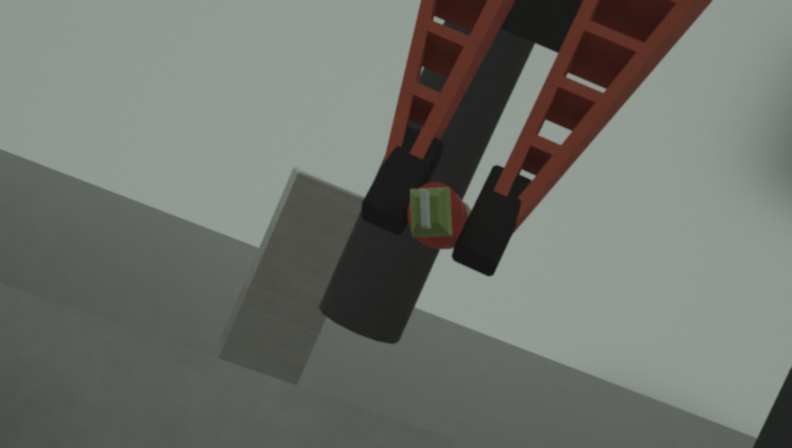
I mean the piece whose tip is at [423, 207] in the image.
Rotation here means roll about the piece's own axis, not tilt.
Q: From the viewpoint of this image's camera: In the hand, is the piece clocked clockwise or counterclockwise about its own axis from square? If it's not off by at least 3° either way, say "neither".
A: counterclockwise
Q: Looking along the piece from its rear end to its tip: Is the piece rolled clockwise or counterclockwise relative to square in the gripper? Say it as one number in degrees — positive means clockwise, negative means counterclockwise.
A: +27
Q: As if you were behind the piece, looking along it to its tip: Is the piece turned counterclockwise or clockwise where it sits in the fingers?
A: clockwise
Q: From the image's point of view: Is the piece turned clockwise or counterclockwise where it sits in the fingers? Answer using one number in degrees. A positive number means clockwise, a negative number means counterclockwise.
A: -27
